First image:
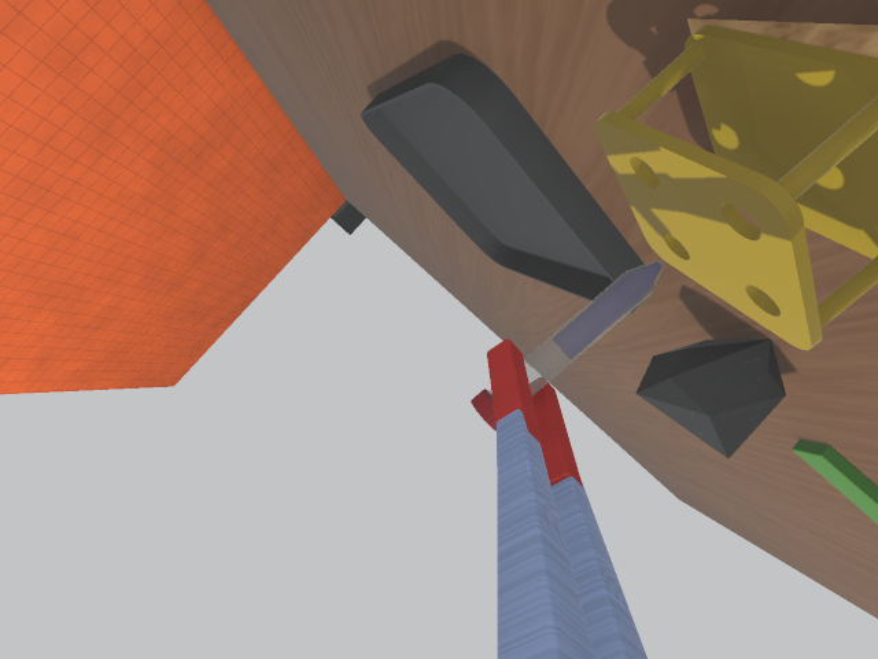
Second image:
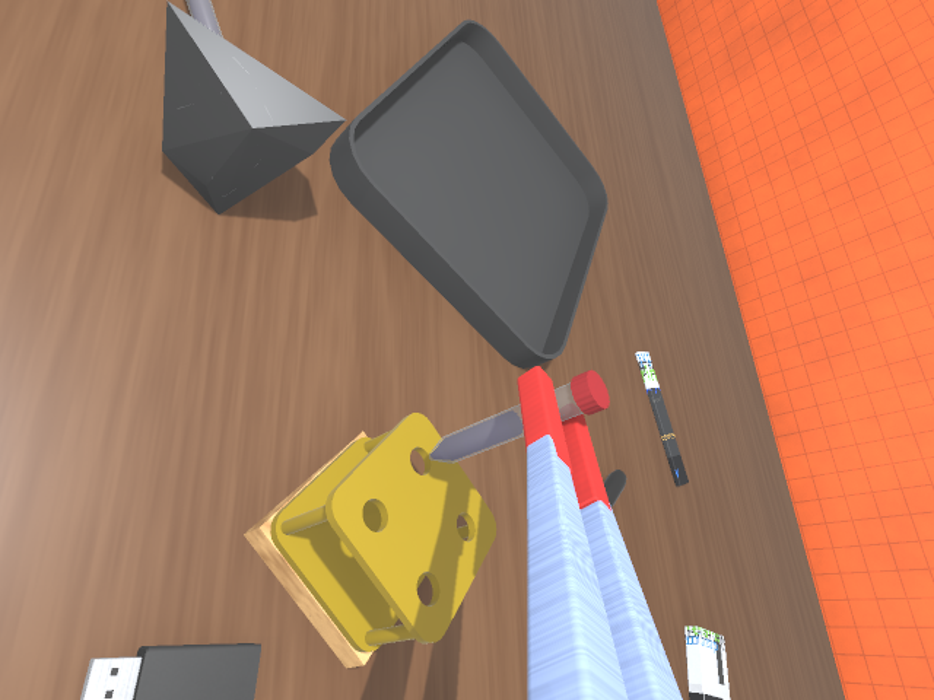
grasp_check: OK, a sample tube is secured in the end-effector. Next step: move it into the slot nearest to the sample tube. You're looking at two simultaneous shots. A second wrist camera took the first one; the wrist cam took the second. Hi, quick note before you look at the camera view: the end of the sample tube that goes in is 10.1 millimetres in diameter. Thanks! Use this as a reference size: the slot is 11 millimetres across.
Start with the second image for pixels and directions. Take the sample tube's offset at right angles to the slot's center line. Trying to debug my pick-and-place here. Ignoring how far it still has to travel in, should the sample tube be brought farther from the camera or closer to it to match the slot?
Farther
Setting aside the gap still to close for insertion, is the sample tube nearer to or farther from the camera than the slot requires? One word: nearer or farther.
nearer
